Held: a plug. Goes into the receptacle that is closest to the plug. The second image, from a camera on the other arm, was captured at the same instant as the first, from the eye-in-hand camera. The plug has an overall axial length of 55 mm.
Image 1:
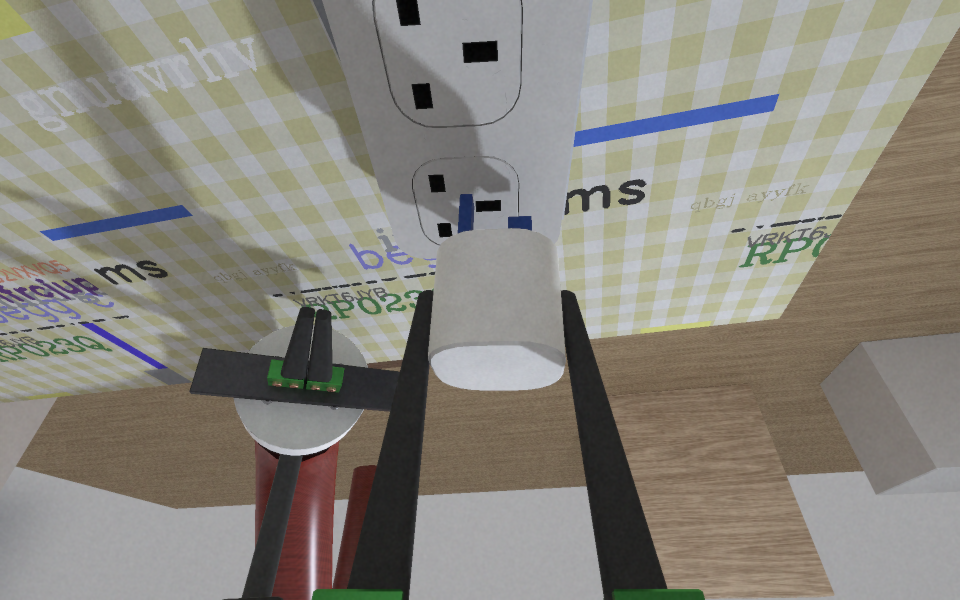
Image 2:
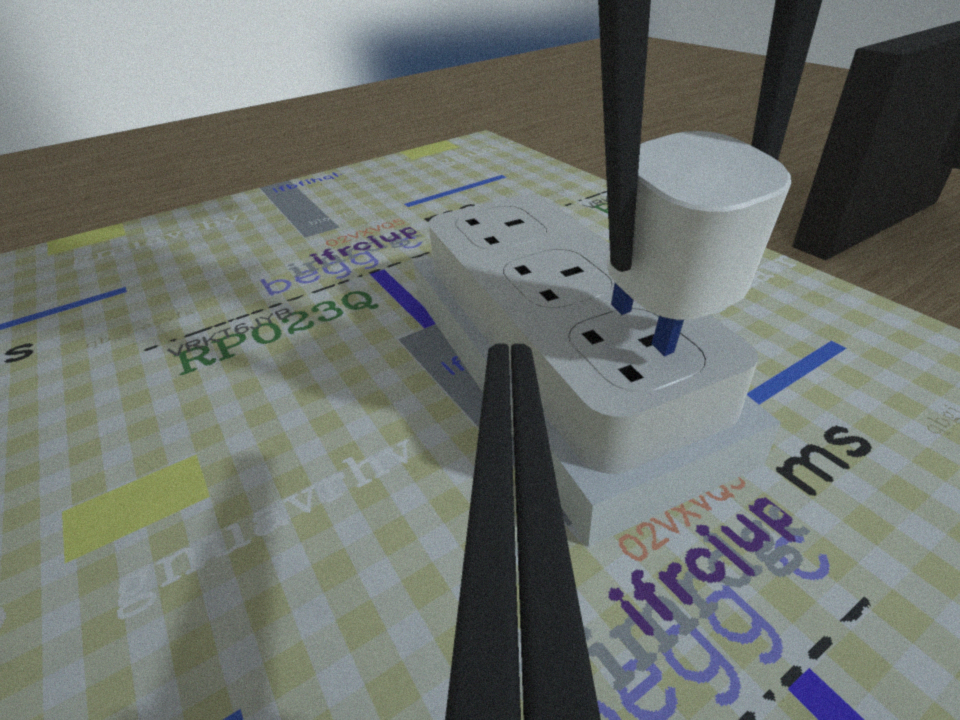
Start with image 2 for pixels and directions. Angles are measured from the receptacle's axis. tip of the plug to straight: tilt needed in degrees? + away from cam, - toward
-7°
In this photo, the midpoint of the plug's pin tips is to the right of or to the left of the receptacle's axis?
Right
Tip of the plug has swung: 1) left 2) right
1
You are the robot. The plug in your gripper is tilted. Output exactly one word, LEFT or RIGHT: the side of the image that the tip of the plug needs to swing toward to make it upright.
RIGHT
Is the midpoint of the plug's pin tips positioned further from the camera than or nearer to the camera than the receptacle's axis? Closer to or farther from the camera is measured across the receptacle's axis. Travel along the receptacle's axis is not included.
Further
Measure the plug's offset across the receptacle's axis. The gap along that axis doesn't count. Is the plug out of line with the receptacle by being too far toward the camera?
No
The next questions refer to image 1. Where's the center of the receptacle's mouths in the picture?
[467, 207]
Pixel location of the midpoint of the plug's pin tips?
[498, 219]
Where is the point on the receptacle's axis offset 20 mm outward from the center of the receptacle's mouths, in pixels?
[466, 247]
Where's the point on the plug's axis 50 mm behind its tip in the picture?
[497, 354]
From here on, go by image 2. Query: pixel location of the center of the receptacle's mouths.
[634, 346]
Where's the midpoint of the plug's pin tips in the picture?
[663, 319]
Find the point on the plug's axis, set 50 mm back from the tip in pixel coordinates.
[700, 182]
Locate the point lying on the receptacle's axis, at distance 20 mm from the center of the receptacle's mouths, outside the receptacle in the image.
[641, 296]
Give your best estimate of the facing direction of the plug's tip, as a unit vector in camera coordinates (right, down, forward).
[0.03, 0.69, 0.72]
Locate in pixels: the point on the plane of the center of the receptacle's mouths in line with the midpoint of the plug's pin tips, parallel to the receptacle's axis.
[660, 336]
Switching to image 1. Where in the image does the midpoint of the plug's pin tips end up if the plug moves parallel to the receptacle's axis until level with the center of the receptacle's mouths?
[497, 205]
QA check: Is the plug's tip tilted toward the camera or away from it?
The tip is tilted 7° toward the camera.
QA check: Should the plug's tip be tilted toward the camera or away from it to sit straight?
The tip should be tilted 7° away from the camera.
